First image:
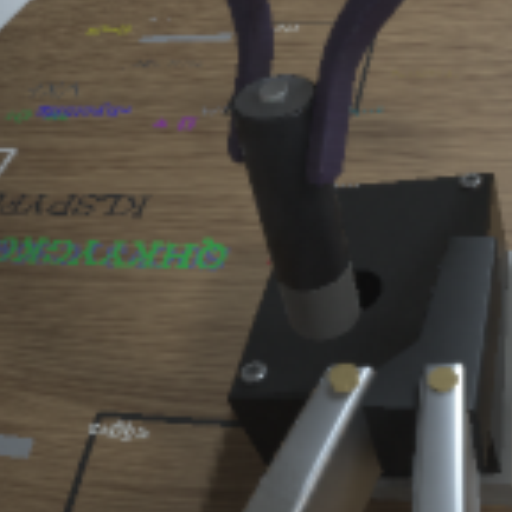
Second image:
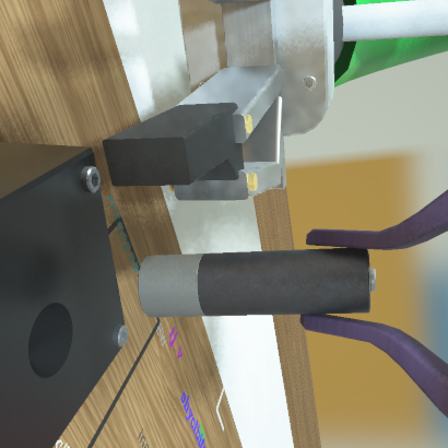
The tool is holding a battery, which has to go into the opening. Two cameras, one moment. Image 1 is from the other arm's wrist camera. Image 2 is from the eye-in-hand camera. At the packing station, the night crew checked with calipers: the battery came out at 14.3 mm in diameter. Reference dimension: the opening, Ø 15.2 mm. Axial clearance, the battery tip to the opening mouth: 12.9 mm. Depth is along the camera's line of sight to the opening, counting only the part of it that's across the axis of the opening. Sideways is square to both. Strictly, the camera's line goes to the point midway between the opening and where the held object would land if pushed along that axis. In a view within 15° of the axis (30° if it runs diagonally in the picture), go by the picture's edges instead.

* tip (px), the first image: (324, 314)
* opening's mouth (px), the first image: (349, 291)
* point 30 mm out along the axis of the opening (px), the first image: (313, 183)
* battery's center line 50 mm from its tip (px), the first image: (274, 95)
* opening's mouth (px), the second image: (52, 340)
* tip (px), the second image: (149, 286)
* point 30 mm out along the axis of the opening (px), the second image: (196, 355)
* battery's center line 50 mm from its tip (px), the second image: (369, 279)
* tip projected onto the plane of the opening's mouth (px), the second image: (97, 281)
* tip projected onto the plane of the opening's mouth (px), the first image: (342, 358)

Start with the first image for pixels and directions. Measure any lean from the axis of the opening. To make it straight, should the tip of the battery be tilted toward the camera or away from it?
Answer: The tip should be tilted 5° toward the camera.

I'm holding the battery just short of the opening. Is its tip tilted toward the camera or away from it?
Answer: Away from the camera.

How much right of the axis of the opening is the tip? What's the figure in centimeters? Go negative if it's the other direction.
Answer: -0.7

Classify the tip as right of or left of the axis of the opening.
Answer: left

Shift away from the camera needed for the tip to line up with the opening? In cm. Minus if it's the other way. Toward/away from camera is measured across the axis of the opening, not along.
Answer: +1.9

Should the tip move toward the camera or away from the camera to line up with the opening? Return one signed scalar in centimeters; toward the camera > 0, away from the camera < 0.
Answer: -1.9

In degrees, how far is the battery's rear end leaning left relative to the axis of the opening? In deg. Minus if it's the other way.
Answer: -5

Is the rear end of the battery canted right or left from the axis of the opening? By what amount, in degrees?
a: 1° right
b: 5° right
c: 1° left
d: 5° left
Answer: b
